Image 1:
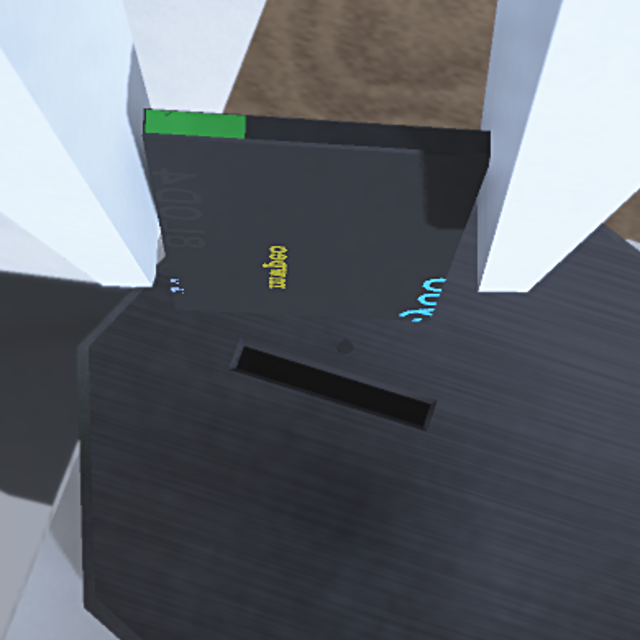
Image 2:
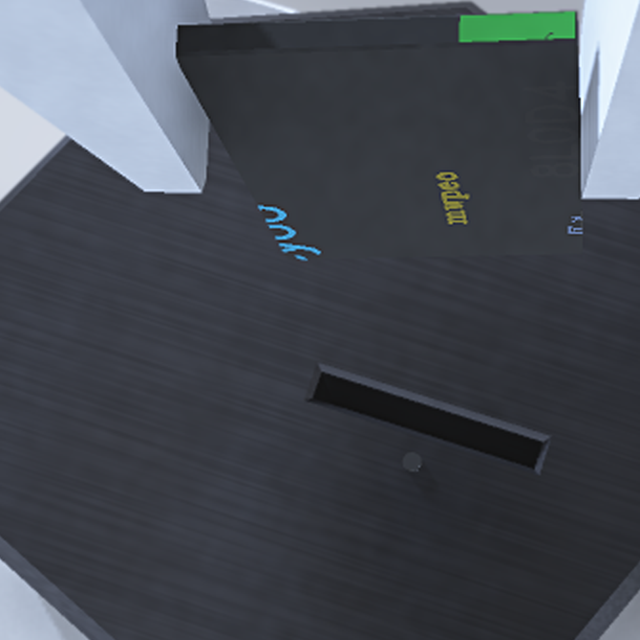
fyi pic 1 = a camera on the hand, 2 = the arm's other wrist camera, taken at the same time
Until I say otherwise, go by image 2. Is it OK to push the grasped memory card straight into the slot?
Not yet. Tilt the grasped memory card's tail end 5 deg to the right, pivoting on its leading end. Twist it 17 deg clockwise, as seen from its tail end. Shift the grasped memory card 0.2 cm to the left and 0.5 cm nearer to the camera. Then guide it straight in.
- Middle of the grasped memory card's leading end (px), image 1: (303, 305)
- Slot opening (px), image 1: (332, 384)
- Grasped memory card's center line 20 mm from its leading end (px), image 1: (312, 210)
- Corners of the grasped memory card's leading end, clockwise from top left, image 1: (176, 289), (429, 301), (428, 322), (175, 310)
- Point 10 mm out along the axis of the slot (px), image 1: (329, 356)
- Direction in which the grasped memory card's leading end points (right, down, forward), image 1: [-0.10, 0.19, 0.98]
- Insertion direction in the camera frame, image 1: [0.00, 0.21, 0.98]
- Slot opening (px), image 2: (427, 418)
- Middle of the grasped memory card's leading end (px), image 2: (434, 245)
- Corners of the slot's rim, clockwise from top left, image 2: (321, 369), (543, 440), (534, 467), (311, 396)
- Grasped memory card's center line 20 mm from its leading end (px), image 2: (401, 128)
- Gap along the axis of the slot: 3.7 cm
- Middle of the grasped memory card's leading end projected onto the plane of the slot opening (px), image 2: (440, 373)
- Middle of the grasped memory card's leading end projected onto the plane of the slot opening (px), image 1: (321, 421)
